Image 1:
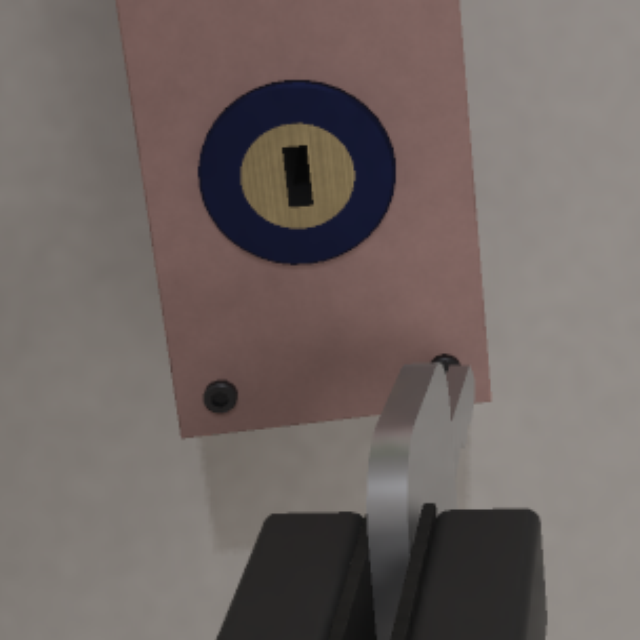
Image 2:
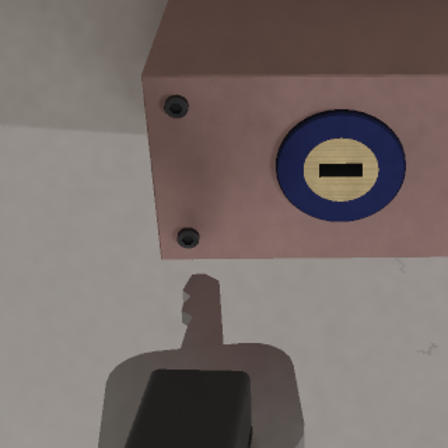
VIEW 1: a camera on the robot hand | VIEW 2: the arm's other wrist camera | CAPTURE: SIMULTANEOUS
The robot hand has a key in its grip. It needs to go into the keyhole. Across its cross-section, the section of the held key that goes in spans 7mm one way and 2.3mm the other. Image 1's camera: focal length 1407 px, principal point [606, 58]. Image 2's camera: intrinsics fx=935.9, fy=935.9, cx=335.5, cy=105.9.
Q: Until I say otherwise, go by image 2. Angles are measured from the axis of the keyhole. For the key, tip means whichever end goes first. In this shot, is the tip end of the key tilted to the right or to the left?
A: It's tilted to the left.
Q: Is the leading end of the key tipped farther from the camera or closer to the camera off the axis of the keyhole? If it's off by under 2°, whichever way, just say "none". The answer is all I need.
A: farther
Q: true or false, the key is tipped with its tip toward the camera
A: false
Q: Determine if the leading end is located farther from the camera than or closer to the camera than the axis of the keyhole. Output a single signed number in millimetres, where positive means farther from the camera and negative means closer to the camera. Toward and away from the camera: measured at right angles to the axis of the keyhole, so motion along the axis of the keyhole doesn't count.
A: +19
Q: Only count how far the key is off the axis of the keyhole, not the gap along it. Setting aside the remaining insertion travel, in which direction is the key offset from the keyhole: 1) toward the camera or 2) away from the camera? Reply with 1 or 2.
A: 2
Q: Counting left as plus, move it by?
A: -23 mm
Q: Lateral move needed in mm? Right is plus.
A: 23 mm
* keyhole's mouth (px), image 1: [297, 176]
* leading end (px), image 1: [464, 384]
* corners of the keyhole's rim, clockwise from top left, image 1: [281, 147], [306, 144], [313, 205], [289, 207]
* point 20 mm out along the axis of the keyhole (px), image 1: [286, 243]
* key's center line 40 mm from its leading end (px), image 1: [412, 552]
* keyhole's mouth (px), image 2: [341, 170]
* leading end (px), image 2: [198, 279]
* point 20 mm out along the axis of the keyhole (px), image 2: [344, 240]
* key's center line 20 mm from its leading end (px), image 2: [200, 345]
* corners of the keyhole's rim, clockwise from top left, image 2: [319, 163], [362, 163], [362, 176], [319, 177]
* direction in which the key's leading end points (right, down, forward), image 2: [-0.15, -0.33, 0.93]
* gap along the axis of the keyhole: 8 mm
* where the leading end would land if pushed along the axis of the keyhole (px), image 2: [203, 250]
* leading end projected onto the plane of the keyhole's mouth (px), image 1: [461, 351]
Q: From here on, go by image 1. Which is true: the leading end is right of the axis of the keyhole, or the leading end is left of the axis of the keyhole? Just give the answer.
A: right
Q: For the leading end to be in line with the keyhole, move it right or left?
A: left
